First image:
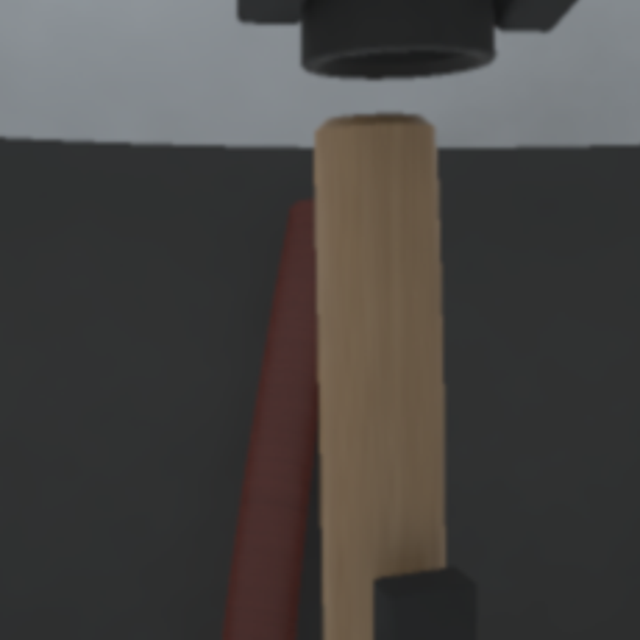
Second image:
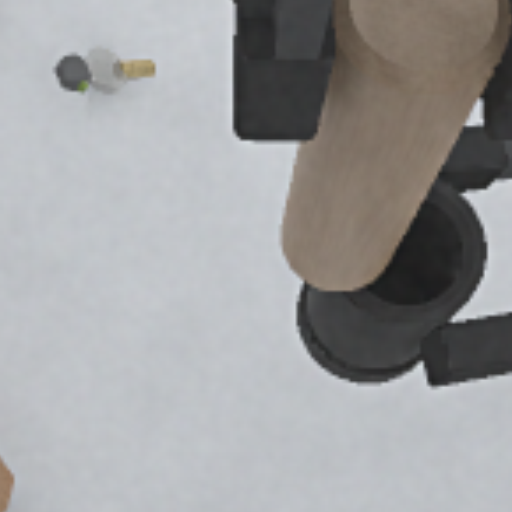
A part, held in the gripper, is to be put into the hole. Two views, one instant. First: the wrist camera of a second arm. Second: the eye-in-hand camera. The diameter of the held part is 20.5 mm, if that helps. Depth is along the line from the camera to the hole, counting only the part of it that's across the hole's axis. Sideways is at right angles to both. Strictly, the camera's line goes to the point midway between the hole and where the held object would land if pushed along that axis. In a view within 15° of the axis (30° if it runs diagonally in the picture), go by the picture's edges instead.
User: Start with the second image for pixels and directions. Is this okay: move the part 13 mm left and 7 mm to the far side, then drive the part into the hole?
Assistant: Not yet. That move goes the wrong way. Move the part 13 mm right and 7 mm to the far side. Then slide it straight in.
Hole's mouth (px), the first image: [398, 65]
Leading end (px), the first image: [374, 118]
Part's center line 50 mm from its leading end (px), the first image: [381, 413]
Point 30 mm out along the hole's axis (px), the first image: [405, 259]
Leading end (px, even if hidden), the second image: [336, 239]
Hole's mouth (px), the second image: [408, 247]
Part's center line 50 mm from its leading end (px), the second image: [371, 145]
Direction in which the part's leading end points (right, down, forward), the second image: [-0.04, 0.43, 0.90]
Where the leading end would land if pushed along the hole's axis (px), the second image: [332, 249]
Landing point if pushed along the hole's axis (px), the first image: [373, 79]
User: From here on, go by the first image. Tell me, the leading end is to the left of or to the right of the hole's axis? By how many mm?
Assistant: Left, 4 mm
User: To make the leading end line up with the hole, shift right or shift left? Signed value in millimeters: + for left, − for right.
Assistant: -4
